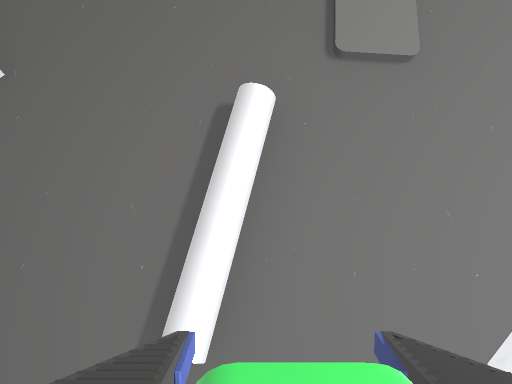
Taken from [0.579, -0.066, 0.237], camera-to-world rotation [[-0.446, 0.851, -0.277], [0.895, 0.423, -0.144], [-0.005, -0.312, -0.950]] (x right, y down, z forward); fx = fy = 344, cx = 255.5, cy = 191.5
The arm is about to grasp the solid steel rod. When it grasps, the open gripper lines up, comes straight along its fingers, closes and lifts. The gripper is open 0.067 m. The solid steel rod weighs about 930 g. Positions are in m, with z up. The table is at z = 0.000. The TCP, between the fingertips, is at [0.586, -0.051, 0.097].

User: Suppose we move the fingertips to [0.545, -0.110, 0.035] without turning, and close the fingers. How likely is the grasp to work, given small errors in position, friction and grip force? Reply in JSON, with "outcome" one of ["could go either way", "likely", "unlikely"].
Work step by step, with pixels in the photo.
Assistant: Open fingertips: [162, 218] and [273, 218]
Their height above the table: 0.035 m
Way in: clear.
Between the pads: nothing. They close 0.005 m short of it.
Answer: {"outcome": "unlikely"}

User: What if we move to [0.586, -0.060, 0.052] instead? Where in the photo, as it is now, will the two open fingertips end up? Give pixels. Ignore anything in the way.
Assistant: [196, 324] and [329, 324]
